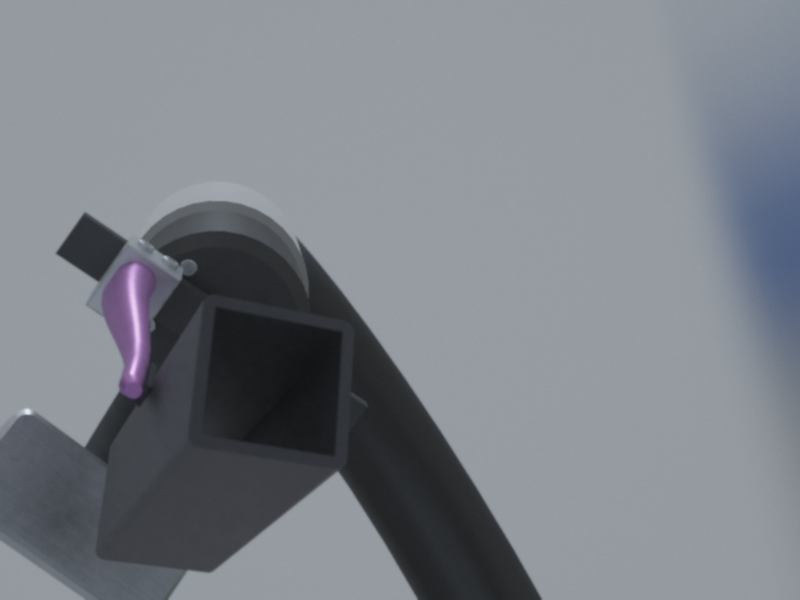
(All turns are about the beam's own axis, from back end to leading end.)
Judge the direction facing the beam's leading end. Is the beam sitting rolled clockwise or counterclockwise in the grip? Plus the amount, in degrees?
22° counterclockwise
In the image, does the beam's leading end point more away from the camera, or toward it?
toward
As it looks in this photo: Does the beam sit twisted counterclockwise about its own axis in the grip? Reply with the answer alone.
yes
